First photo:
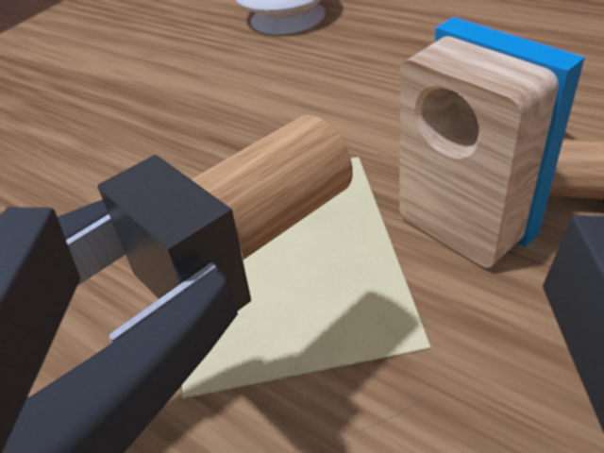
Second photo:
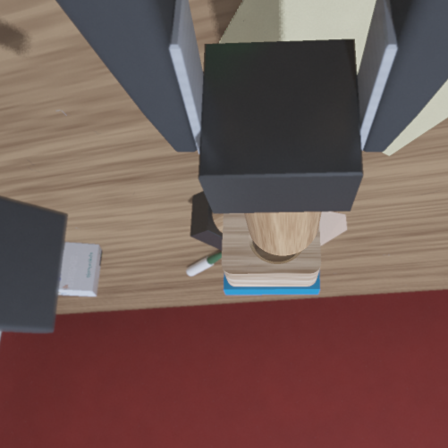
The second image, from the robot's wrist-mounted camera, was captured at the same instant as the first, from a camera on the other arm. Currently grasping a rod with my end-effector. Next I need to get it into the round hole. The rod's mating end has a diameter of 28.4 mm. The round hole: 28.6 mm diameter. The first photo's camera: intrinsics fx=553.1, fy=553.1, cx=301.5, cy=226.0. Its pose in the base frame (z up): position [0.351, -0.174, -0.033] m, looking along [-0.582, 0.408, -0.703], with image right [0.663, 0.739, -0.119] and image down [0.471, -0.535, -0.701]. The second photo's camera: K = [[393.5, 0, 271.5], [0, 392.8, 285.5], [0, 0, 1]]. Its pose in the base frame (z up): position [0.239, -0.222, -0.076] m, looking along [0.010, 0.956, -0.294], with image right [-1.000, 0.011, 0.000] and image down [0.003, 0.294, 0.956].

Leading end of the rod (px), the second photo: (283, 221)
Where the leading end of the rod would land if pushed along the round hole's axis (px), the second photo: (281, 274)

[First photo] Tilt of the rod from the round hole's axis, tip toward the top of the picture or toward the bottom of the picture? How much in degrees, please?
Down, 1.0°

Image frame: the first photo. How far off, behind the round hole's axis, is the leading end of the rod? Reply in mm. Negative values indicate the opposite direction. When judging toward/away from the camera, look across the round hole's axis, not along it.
-15.1
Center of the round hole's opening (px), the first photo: (445, 123)
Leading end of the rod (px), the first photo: (321, 154)
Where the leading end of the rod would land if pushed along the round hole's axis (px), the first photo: (445, 72)
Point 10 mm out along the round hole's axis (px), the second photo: (277, 229)
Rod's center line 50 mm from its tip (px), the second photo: (280, 149)
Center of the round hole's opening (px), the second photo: (277, 237)
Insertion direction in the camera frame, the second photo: [0.01, 0.29, 0.96]

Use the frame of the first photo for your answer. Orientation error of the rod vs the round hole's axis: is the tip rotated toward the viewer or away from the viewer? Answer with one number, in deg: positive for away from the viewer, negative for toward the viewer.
3.6

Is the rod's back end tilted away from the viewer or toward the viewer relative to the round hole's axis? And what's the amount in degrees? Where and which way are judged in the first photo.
Toward, 3.6°

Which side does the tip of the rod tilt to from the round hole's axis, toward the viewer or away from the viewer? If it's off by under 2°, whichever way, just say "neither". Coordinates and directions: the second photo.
Away

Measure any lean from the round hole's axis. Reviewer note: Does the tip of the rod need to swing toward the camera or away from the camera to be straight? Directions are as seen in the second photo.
The tip needs to swing 3.4° toward the camera.
